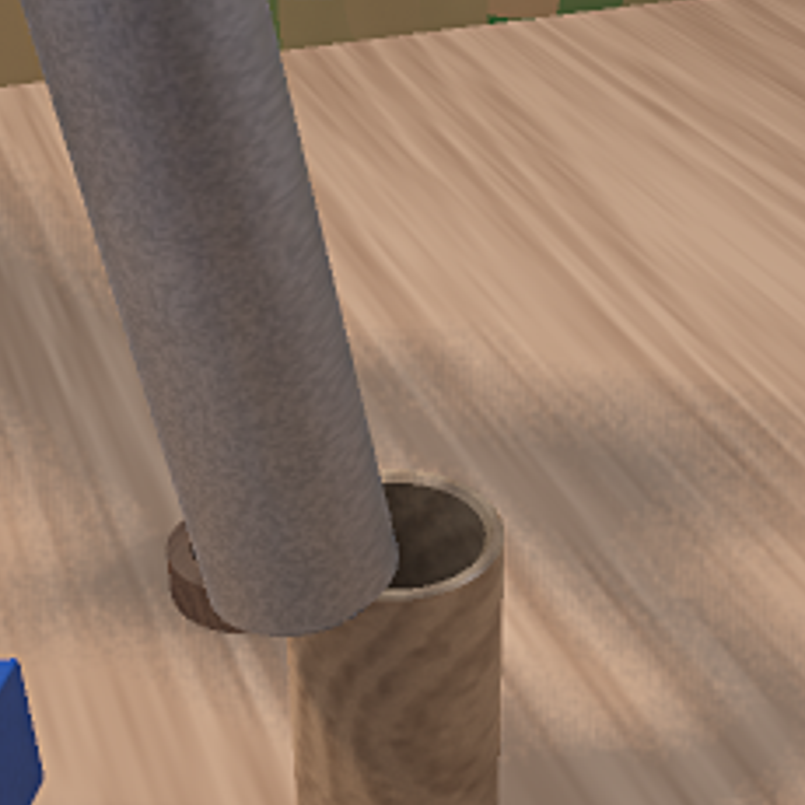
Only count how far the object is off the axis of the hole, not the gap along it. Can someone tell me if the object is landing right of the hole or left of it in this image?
It's landing left of it.

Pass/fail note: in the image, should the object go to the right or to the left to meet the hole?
To the right

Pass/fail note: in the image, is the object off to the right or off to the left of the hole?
Off to the left

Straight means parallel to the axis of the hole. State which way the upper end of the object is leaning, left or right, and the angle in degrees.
Left, 10 degrees

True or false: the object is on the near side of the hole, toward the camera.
True

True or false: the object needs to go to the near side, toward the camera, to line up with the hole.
False
